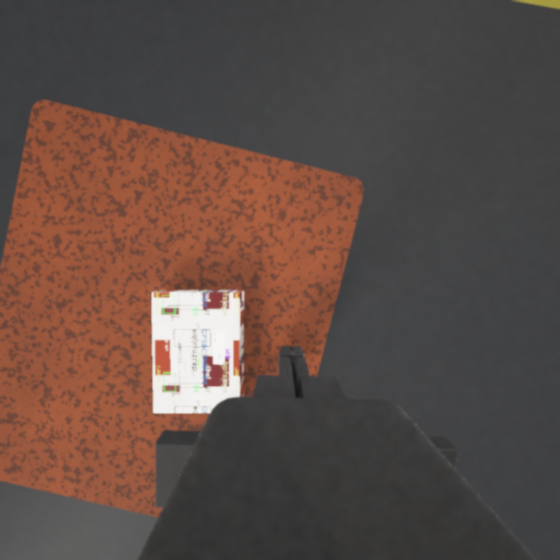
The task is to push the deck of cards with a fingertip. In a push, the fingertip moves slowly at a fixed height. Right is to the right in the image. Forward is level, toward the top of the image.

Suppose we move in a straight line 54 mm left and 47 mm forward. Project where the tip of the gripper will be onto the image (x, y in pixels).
[217, 298]

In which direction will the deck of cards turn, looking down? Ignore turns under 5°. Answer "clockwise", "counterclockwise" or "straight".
counterclockwise
